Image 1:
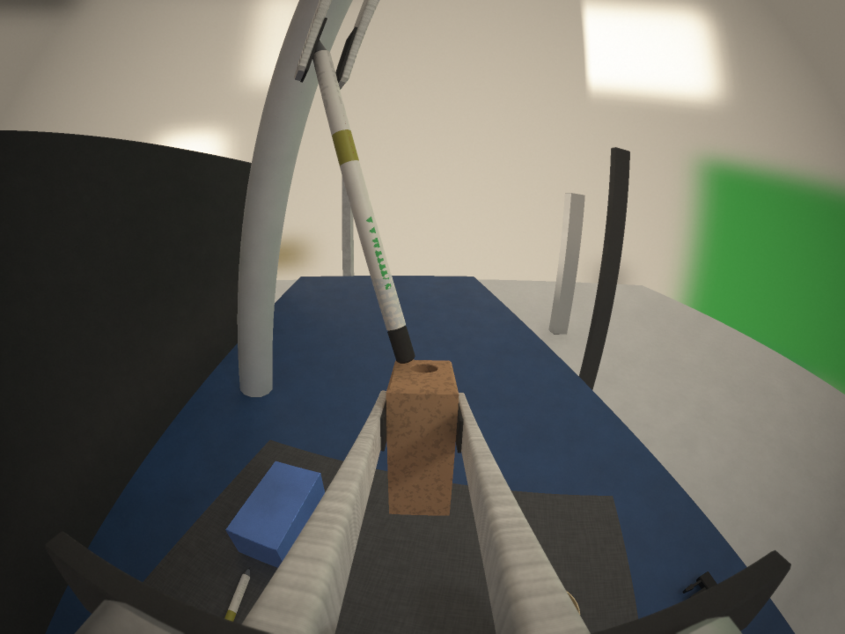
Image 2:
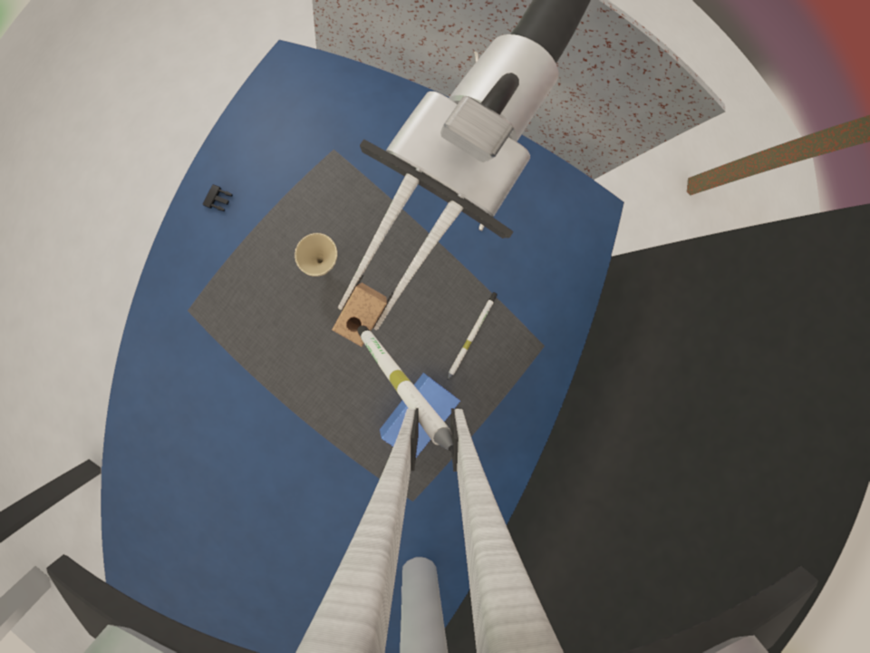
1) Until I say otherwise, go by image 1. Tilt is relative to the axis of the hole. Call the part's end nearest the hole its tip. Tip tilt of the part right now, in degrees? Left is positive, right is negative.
-17°

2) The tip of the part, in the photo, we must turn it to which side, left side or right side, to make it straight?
left

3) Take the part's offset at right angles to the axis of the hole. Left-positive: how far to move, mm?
-7 mm

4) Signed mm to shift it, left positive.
-7 mm

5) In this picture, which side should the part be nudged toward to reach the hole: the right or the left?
It should be nudged toward the right.

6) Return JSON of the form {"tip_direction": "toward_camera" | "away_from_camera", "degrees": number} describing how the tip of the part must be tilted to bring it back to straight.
{"tip_direction": "toward_camera", "degrees": 2}

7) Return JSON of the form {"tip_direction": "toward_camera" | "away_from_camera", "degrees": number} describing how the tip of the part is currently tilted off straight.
{"tip_direction": "away_from_camera", "degrees": 2}

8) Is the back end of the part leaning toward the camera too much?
Yes
